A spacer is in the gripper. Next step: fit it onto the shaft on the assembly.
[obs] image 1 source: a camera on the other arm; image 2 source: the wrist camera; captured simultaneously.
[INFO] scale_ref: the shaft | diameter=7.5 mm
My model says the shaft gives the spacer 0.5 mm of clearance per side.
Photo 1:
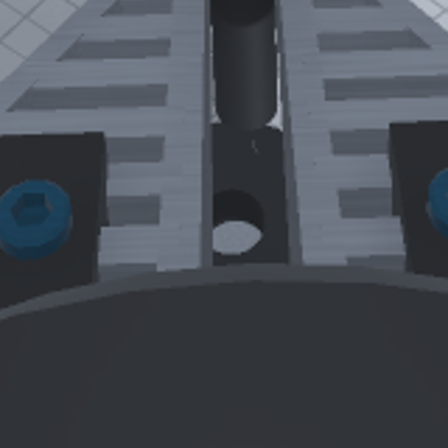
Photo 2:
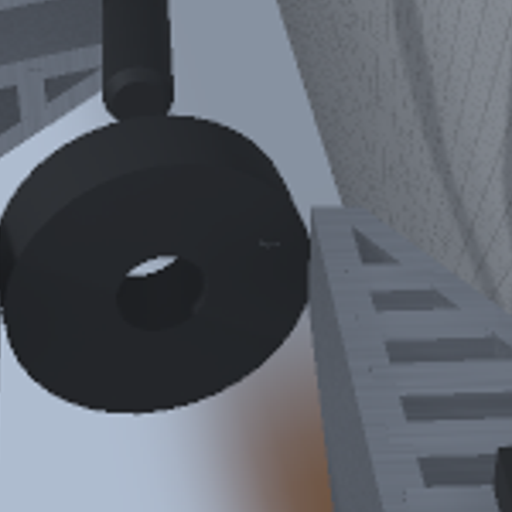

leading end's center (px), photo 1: (231, 221)
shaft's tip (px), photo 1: (246, 112)
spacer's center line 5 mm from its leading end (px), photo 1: (233, 241)
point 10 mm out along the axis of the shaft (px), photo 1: (249, 173)
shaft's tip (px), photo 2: (138, 102)
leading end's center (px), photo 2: (143, 239)
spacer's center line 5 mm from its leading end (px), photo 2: (155, 274)
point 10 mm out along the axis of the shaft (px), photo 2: (140, 164)
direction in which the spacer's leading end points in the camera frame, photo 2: [-0.21, -0.46, 0.86]
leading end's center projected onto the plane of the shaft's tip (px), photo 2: (139, 121)
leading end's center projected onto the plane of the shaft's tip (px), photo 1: (226, 113)
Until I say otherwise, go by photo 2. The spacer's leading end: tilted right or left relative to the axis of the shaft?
left
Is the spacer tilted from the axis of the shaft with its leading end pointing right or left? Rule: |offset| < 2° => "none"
left
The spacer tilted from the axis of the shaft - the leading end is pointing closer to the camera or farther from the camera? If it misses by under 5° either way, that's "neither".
neither
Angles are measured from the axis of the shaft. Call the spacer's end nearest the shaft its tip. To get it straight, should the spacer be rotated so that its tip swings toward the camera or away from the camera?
Toward the camera
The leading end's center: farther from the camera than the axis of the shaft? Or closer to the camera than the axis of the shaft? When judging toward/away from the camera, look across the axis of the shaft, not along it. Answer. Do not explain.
farther
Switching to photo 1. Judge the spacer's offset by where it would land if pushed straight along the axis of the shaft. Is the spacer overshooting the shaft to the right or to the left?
left
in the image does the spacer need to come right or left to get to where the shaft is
right
